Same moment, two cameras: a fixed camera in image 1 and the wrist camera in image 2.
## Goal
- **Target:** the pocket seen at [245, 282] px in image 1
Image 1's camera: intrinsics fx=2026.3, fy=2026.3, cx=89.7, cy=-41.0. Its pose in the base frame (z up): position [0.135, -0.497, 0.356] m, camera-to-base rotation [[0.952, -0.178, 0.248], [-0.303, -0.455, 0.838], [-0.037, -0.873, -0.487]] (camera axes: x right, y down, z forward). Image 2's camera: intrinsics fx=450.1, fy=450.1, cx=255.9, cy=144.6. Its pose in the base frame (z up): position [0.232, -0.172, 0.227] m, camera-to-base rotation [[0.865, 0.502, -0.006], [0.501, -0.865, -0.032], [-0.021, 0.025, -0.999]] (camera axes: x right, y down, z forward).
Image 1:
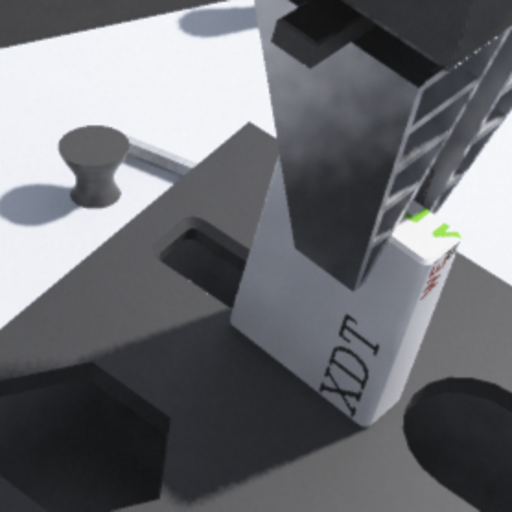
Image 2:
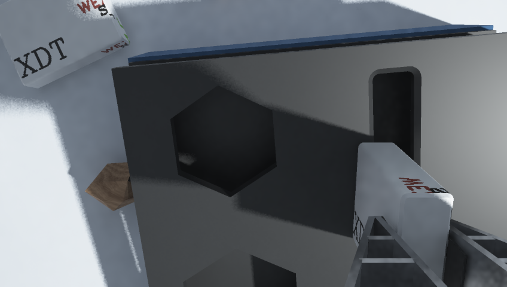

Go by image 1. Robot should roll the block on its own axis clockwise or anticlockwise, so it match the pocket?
anticlockwise

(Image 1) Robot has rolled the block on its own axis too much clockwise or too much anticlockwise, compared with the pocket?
clockwise

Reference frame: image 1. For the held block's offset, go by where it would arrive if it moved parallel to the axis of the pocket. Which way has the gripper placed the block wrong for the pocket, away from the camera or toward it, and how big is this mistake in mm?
Toward the camera, 16.9 mm.

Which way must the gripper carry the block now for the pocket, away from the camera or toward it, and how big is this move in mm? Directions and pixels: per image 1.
Away from the camera, 16.9 mm.

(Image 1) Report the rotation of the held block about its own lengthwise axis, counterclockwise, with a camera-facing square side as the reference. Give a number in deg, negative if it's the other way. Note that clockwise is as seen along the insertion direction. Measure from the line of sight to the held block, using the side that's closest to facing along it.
-23.9

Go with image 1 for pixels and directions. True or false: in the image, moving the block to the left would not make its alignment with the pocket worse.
True

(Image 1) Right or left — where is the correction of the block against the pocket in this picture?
Left
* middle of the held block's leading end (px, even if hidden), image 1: (312, 360)
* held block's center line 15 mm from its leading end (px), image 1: (328, 316)
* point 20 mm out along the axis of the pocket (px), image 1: (263, 222)
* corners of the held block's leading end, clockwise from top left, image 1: (231, 323), (264, 297), (396, 399), (363, 427)
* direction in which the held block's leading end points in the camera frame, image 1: [-0.16, 0.78, 0.61]
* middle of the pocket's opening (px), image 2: (395, 128)
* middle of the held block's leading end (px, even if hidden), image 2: (373, 192)
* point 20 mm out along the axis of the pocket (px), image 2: (413, 142)
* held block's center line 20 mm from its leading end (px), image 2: (387, 213)
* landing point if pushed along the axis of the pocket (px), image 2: (373, 191)
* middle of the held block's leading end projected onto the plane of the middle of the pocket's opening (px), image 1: (312, 361)

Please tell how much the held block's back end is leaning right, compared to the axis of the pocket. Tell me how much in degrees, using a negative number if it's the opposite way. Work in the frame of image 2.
0.0
